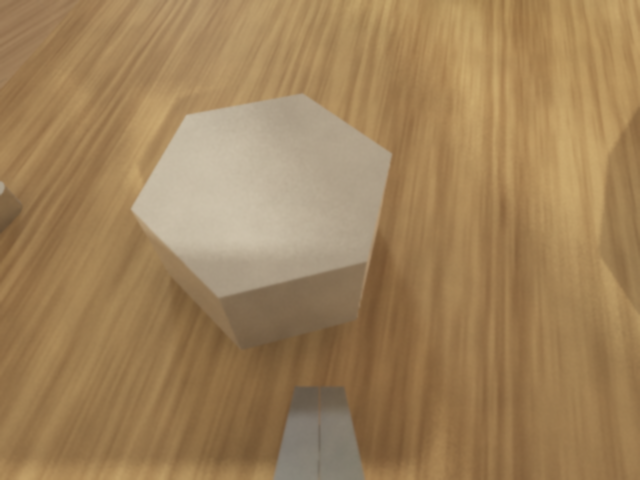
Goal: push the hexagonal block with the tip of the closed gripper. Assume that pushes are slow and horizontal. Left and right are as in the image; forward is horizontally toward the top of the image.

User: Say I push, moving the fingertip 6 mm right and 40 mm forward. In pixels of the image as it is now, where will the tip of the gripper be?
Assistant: (336, 280)

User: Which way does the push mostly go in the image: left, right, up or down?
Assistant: up

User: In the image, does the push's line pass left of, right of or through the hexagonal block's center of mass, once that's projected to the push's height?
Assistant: Right of it

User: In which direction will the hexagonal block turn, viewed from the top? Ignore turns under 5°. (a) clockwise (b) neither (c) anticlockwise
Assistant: c
